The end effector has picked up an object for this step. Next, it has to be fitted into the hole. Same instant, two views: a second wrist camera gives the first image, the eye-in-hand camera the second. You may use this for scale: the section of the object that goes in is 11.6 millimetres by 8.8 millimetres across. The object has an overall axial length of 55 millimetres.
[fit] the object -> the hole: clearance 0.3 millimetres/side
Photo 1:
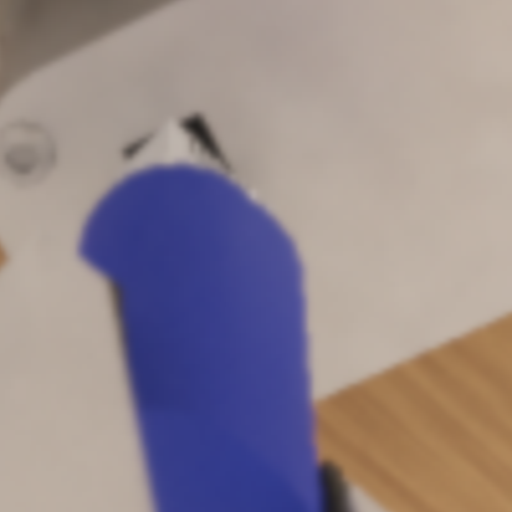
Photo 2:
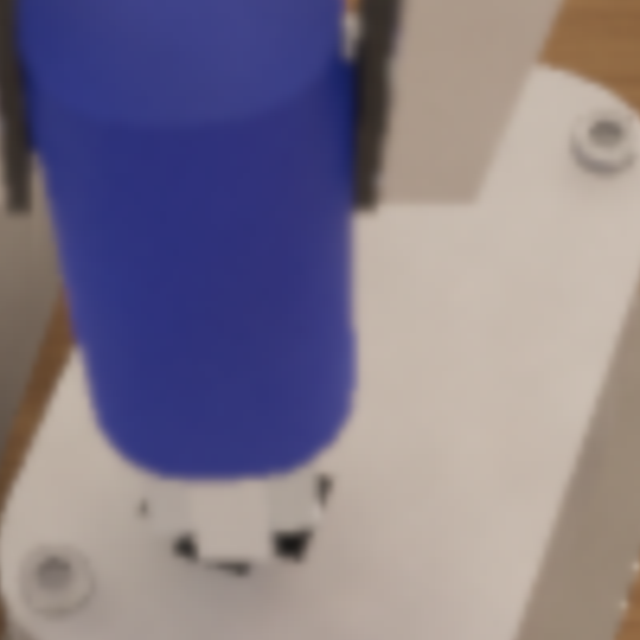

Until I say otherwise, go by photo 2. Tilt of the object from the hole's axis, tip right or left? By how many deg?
Right, 2°
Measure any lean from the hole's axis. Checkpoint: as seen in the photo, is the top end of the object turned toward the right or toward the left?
left
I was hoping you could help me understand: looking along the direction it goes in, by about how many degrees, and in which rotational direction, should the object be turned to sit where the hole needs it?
20° clockwise
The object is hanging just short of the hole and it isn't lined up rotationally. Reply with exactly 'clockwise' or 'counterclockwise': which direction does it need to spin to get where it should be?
clockwise
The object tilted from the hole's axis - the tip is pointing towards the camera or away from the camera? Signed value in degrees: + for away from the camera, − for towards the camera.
1
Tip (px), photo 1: [195, 193]
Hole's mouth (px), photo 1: [194, 193]
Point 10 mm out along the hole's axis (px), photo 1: [196, 241]
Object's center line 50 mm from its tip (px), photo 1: [179, 492]
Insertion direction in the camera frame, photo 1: [-0.02, -0.42, 0.91]
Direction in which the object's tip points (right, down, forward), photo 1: [0.02, -0.41, 0.91]
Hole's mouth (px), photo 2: [236, 495]
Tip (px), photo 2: [235, 490]
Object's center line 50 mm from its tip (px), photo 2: [186, 68]
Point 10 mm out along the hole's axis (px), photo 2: [234, 426]
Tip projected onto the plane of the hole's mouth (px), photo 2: [235, 493]
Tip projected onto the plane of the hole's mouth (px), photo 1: [195, 191]
